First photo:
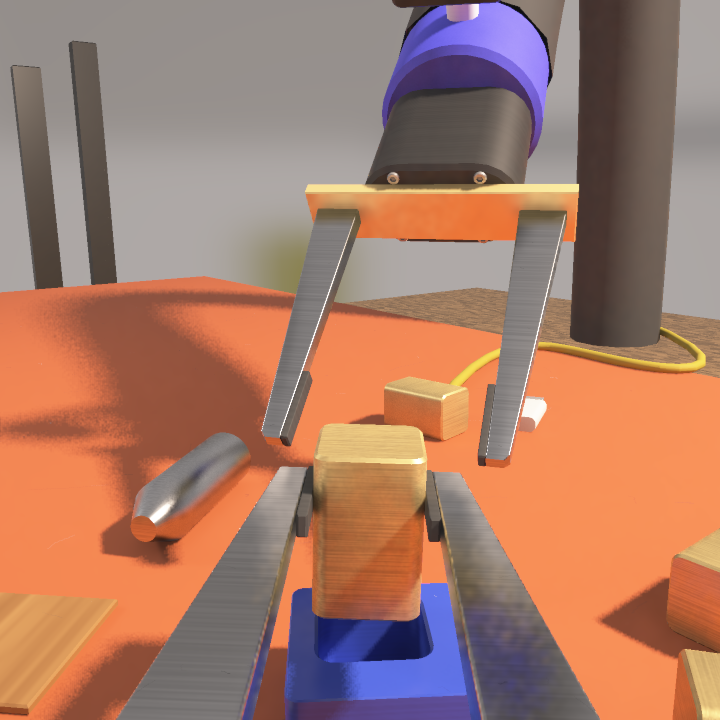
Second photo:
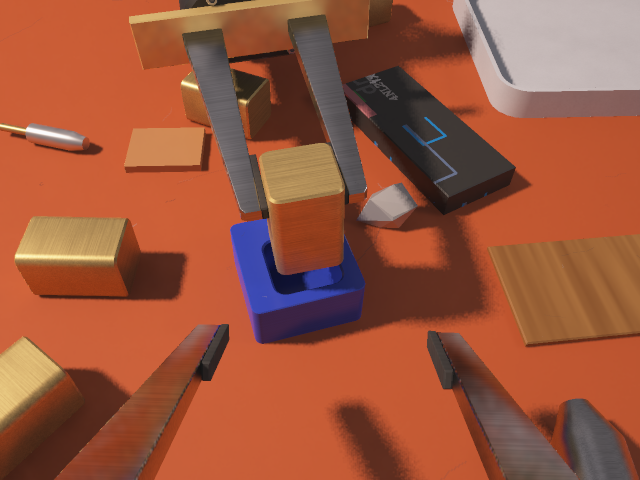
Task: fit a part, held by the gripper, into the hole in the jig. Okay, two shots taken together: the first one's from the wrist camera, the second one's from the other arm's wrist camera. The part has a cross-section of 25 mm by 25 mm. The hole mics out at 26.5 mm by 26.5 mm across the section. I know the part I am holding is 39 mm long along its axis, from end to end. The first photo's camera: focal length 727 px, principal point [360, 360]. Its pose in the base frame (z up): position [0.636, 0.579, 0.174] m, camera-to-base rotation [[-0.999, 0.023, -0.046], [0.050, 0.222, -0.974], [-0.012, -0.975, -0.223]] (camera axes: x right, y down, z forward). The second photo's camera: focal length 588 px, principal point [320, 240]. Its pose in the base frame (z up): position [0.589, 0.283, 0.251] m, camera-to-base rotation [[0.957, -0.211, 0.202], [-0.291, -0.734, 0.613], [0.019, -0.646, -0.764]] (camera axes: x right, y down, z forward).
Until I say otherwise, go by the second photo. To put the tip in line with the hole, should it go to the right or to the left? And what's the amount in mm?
1.2 mm left
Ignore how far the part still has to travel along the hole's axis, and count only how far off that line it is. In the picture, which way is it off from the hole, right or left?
right
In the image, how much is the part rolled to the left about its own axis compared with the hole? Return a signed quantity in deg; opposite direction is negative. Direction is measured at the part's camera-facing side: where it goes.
+4
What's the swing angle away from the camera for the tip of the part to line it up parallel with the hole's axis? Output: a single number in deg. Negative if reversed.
-1
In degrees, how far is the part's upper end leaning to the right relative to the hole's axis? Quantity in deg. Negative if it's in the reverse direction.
-2
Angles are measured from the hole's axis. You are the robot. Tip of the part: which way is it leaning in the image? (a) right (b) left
a
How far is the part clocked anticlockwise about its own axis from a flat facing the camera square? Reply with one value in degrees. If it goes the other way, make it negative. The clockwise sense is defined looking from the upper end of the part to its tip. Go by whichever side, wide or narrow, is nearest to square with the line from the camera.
+9
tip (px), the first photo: [366, 592]
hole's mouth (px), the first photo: [371, 625]
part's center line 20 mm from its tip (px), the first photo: [368, 516]
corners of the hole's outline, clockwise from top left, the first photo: [318, 598], [418, 594], [433, 656], [317, 661]
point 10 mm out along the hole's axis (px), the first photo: [371, 588]
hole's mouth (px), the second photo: [302, 260]
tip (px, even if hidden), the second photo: [305, 245]
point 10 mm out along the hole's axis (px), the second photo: [302, 244]
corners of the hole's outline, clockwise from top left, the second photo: [261, 243], [324, 229], [345, 279], [277, 295]
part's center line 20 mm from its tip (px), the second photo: [303, 210]
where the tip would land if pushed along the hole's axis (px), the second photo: [305, 260]
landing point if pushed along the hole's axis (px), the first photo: [366, 625]
